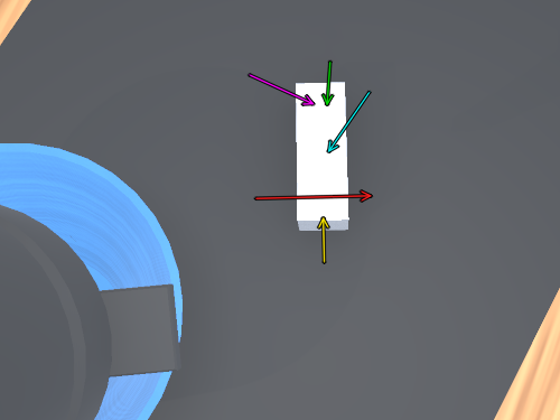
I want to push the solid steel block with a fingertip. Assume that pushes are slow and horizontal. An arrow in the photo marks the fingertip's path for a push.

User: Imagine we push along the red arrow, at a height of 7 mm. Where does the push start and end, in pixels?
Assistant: From (255, 198) to (370, 195)

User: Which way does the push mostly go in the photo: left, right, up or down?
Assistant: right

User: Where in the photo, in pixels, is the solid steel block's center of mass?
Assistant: (322, 157)

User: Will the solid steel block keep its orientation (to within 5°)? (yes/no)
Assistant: no
